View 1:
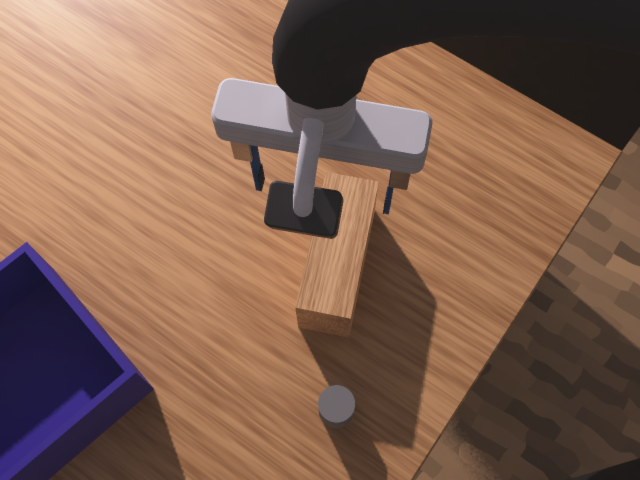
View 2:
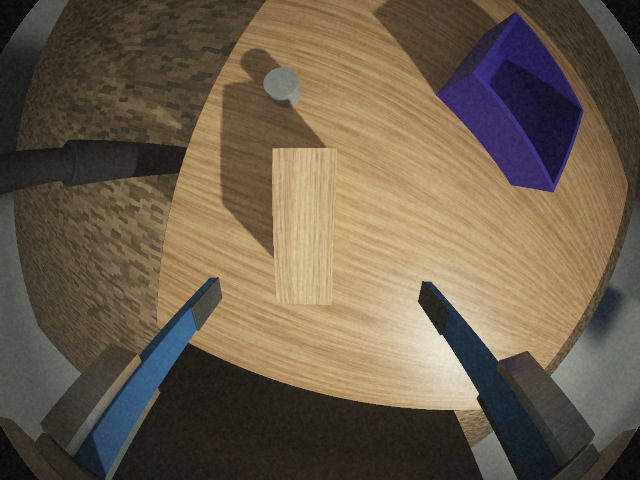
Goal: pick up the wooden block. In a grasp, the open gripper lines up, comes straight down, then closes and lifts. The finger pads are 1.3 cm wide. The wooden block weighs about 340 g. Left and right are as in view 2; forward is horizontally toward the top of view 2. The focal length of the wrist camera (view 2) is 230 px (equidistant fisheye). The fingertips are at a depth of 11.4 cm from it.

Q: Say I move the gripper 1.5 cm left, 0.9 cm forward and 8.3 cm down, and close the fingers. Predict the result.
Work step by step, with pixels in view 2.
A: Open fingertips: (242, 232) and (367, 234)
Their height above the table: 8.0 cm
Way in: clear.
Between the pads: nothing. They close 0.6 cm short of it.
Answer: The fingers miss it, and close on air.
